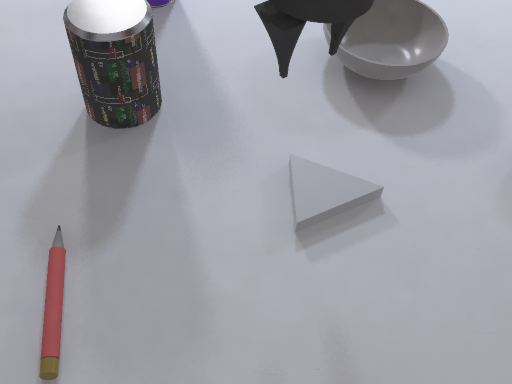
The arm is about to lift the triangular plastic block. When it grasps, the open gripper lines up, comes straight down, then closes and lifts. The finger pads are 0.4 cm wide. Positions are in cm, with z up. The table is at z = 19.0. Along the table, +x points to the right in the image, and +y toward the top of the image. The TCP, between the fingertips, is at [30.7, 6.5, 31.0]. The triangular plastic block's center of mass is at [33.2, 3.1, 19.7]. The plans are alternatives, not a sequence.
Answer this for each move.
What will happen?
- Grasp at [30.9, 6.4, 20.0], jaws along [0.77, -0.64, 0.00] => A finger hits the triangular plastic block on the way in.
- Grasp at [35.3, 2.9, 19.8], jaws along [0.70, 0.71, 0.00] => A finger hits the triangular plastic block on the way in.
